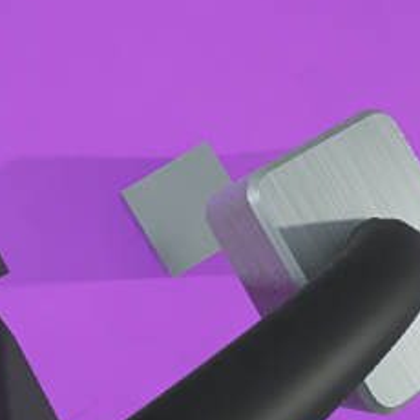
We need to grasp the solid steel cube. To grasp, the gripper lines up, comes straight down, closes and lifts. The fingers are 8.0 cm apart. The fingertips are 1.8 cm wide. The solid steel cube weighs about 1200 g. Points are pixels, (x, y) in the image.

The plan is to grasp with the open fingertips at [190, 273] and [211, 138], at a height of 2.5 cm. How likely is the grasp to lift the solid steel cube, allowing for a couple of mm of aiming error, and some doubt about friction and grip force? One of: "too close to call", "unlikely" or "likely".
too close to call
